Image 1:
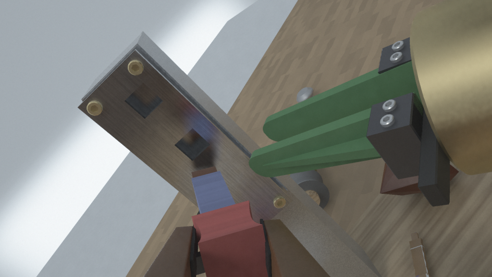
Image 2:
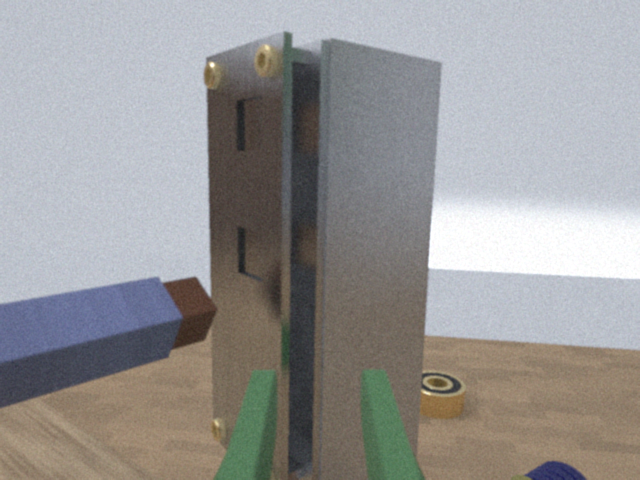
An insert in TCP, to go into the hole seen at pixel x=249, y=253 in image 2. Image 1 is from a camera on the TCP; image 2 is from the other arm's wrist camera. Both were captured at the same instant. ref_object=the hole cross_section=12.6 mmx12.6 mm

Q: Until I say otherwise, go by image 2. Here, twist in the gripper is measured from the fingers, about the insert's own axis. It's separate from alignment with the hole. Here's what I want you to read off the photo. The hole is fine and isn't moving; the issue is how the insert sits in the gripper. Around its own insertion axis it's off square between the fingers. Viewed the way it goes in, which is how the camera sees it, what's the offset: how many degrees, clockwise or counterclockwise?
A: 7 degrees counterclockwise

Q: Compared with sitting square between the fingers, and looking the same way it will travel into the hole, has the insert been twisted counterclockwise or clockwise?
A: counterclockwise

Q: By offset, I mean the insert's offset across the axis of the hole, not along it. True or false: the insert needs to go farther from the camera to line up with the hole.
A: False

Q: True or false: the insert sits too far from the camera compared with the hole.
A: True

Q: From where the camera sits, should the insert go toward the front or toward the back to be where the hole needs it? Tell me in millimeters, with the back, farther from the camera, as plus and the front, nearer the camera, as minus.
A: -9.4 mm

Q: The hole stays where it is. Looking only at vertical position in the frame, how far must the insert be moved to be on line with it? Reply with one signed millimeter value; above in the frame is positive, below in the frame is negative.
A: +11.8 mm

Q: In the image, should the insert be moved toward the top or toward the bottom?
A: Top

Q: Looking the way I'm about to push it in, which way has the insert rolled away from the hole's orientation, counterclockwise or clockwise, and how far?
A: Clockwise, 33°.

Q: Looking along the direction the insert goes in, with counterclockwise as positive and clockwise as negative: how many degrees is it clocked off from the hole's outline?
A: -33°

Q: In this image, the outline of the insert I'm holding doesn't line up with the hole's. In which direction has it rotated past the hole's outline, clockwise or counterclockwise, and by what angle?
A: Clockwise, 33°.

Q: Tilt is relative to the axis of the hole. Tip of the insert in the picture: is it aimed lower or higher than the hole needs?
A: higher

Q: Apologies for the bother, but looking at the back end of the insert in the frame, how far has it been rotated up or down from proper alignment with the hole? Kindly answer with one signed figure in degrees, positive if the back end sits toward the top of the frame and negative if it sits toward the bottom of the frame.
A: -2°

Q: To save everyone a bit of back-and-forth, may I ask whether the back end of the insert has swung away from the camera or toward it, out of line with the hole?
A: Toward

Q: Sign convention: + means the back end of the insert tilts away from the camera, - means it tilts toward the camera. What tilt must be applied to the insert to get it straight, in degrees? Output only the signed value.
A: +6

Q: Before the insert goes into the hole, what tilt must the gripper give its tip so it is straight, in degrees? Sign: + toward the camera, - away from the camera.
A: +6°
